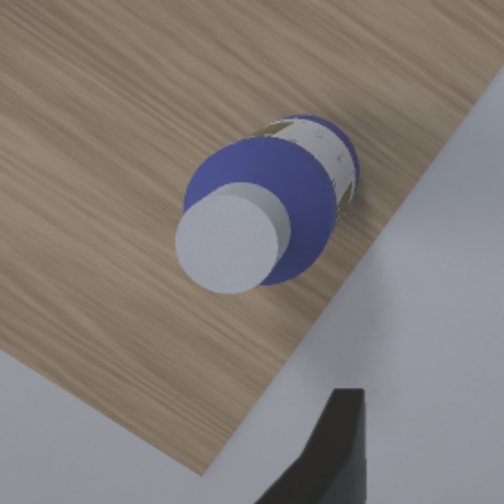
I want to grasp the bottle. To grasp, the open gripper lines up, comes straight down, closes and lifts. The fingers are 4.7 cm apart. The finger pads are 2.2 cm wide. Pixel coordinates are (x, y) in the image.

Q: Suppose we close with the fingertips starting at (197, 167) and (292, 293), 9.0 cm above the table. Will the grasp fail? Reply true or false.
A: false
